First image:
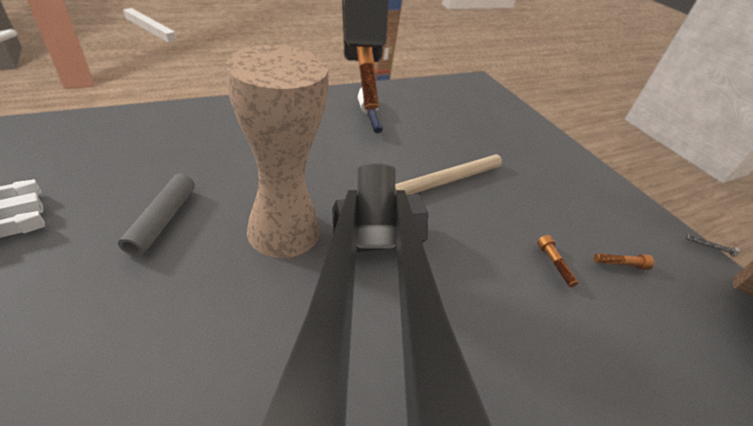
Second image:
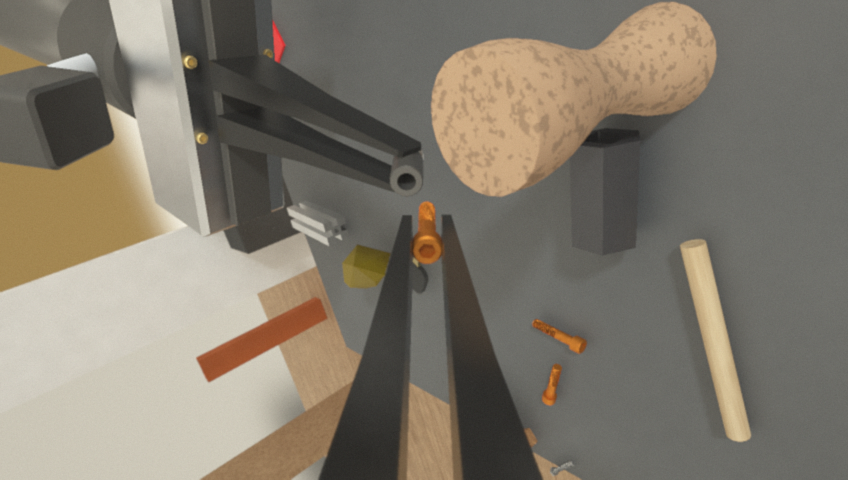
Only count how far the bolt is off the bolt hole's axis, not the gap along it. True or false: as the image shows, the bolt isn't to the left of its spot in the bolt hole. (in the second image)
True

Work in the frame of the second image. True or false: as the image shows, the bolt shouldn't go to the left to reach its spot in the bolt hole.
False

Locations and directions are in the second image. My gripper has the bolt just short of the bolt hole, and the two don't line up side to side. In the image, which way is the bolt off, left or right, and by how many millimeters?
Right, 6.9 mm

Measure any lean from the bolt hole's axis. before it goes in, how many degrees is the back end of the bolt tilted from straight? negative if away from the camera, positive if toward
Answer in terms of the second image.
+6.7°

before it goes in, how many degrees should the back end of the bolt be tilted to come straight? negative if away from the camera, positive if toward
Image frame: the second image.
-6.7°

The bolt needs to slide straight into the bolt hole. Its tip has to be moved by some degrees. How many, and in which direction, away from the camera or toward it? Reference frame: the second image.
6.7 degrees, toward the camera.

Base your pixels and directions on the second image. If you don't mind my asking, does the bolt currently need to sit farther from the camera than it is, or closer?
farther
